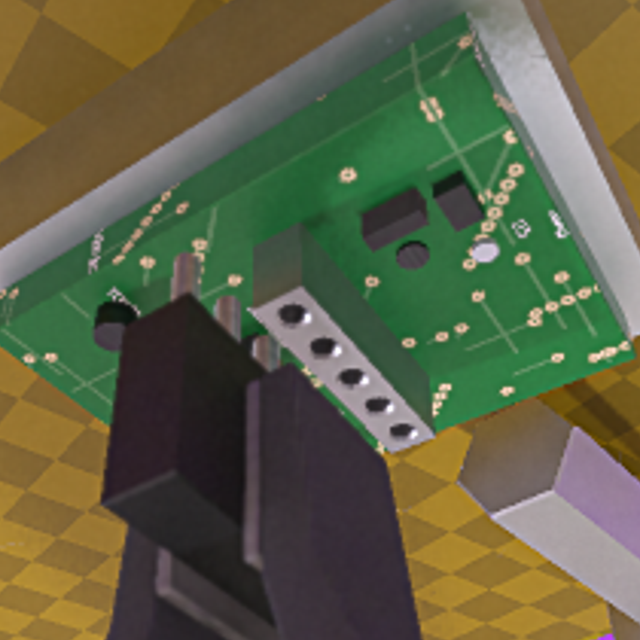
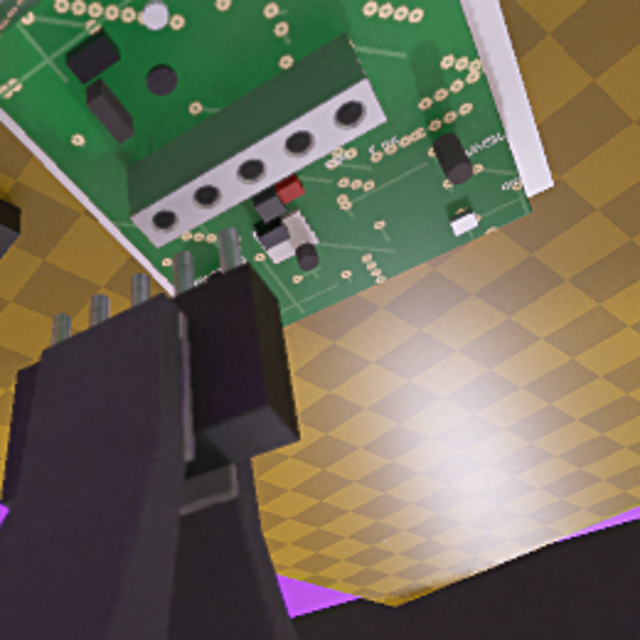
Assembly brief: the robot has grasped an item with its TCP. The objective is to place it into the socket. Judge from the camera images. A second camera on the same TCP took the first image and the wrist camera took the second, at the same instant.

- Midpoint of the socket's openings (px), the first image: [351, 379]
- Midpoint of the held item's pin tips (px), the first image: [265, 344]
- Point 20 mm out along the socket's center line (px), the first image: [358, 490]
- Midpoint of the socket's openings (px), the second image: [251, 171]
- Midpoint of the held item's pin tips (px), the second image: [140, 280]
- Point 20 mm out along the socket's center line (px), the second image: [273, 262]
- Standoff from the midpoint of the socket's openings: 9.4 mm
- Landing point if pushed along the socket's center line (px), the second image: [136, 240]
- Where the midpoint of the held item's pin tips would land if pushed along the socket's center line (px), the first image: [266, 292]

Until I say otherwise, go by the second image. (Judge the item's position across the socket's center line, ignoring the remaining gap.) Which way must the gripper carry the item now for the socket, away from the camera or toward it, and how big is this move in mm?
Toward the camera, 9.4 mm.

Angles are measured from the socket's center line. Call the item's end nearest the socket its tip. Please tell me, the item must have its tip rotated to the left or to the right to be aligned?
To the left.

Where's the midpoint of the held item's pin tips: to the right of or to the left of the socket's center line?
Left

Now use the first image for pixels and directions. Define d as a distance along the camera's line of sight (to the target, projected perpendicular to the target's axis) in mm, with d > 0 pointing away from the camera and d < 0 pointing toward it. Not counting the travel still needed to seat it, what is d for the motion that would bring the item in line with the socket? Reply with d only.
18.4

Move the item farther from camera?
Yes

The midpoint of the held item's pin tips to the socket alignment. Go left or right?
Right

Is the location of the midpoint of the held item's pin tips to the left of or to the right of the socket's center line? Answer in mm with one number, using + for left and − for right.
11.7

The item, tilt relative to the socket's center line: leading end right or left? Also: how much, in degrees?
Left, 1°
